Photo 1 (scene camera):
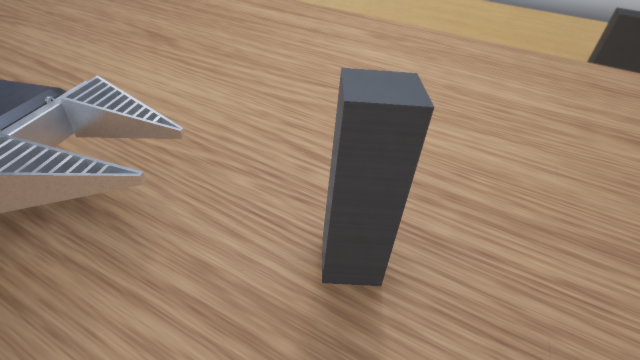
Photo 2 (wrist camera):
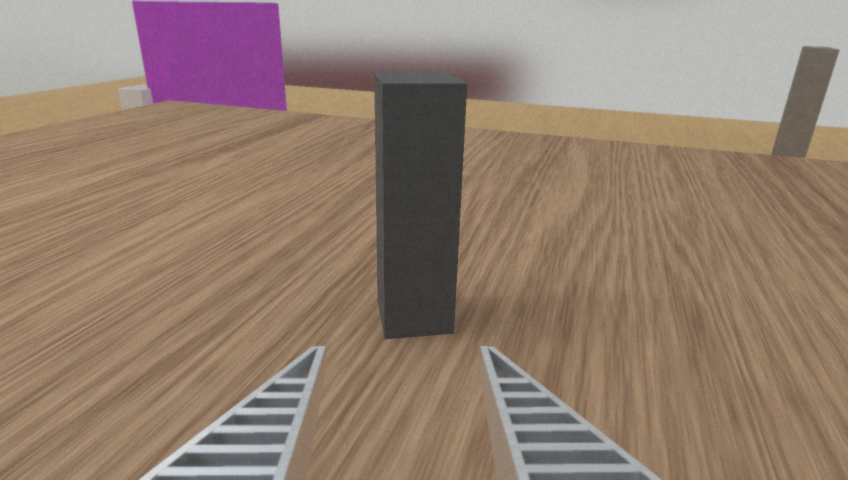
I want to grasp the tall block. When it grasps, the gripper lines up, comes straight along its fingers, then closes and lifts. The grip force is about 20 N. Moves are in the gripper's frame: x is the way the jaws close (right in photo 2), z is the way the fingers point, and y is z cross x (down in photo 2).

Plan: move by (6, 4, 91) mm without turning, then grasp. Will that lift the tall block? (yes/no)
yes

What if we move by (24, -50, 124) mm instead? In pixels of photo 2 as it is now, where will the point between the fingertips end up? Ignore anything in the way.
(461, 77)

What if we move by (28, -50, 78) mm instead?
(488, 93)

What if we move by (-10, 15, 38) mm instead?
(372, 322)

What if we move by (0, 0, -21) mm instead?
(402, 417)
